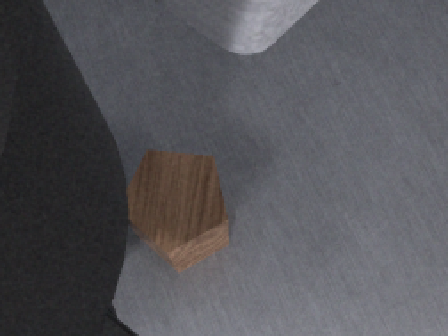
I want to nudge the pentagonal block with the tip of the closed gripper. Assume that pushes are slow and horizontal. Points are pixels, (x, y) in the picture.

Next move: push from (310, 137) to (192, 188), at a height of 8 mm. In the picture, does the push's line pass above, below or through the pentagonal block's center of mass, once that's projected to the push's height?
Above it

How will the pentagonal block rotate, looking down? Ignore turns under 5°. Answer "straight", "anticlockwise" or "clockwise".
anticlockwise
